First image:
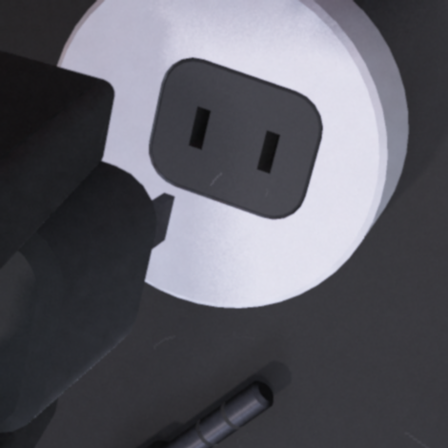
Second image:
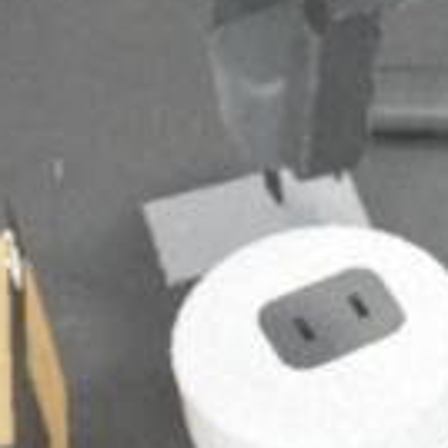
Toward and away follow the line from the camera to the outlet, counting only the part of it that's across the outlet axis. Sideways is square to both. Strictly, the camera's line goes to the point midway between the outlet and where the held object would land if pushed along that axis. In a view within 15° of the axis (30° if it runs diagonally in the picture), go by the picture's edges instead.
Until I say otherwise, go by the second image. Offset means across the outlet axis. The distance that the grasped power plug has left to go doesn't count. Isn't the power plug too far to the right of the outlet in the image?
No

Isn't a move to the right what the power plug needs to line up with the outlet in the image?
Yes

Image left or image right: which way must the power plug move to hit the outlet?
Image right
